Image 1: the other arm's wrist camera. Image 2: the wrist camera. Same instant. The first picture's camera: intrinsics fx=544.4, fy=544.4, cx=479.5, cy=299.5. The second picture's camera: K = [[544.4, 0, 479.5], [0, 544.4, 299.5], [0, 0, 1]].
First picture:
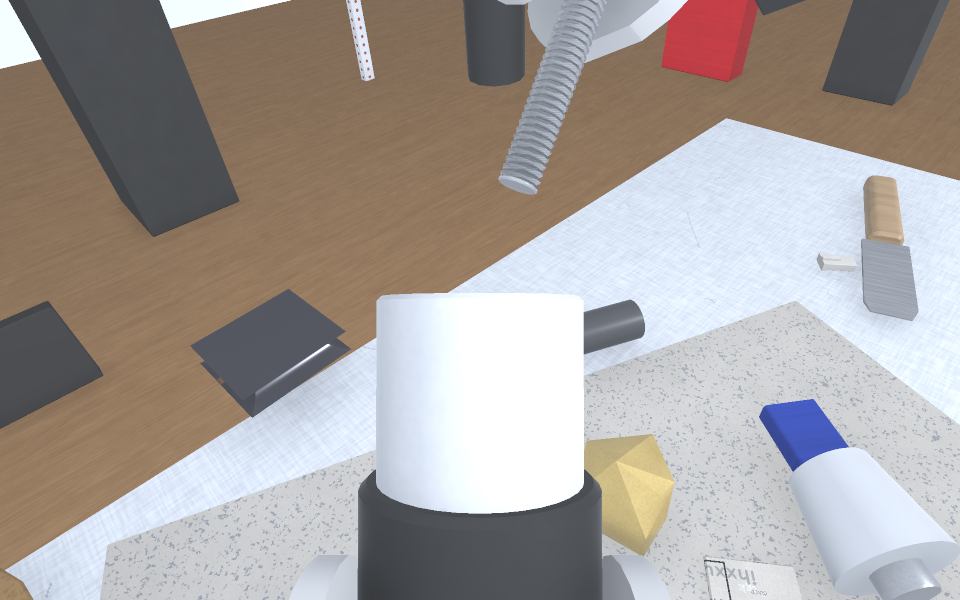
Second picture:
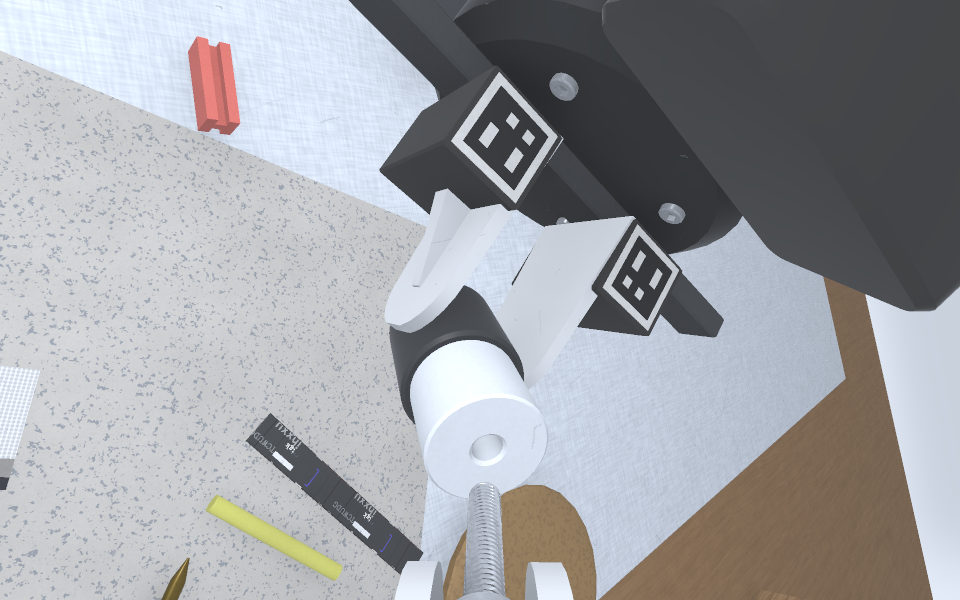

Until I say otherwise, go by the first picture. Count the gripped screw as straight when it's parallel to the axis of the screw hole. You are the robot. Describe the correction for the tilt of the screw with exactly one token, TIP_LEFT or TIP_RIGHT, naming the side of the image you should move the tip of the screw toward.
TIP_RIGHT

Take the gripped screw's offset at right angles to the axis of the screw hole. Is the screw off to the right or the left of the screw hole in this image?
The right

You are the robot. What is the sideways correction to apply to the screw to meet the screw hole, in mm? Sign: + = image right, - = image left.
-3.4 mm

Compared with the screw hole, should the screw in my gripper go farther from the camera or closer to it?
It should go closer to the camera.

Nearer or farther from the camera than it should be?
farther

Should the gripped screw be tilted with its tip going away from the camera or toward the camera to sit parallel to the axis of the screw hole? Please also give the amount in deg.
0°
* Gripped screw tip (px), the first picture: (517, 186)
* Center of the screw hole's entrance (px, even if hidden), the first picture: (479, 296)
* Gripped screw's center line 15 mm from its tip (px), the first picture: (572, 37)
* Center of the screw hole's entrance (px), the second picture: (488, 450)
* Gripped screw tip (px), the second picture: (484, 496)
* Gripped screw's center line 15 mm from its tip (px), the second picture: (484, 577)
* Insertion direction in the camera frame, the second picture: [-0.23, -0.40, 0.89]
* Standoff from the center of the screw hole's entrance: 10.3 mm
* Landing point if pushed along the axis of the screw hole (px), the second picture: (466, 443)
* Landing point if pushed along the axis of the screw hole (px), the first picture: (517, 296)
